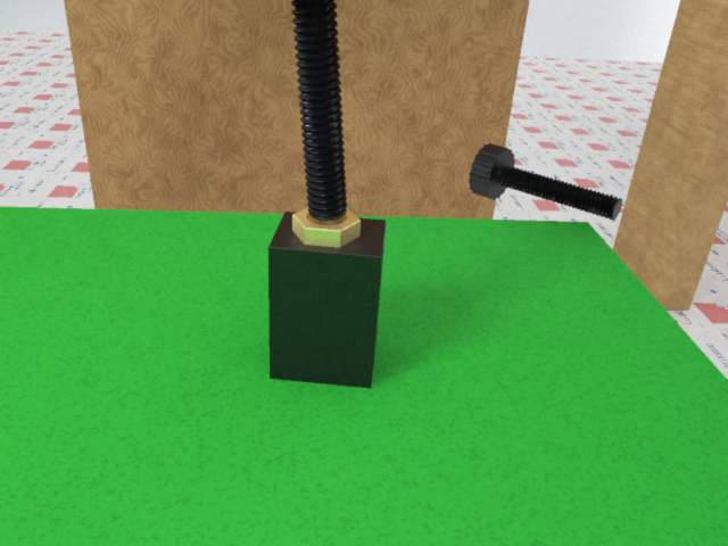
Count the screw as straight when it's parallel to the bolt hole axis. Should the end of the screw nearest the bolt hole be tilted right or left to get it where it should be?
left
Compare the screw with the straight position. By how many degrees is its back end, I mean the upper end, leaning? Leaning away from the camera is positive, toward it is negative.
-3°
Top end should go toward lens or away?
away
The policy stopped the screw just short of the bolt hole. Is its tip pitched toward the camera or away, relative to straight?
Its tip is pitched away from the camera.
